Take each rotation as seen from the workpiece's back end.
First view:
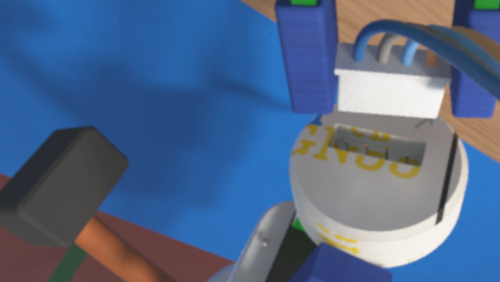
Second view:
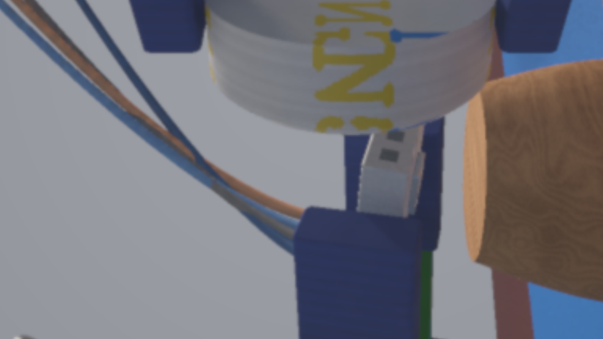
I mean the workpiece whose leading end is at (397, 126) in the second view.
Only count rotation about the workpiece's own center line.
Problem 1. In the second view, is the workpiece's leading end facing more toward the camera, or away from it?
toward

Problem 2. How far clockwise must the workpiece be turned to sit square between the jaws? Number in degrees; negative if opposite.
0

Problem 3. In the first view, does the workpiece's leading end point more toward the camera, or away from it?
away
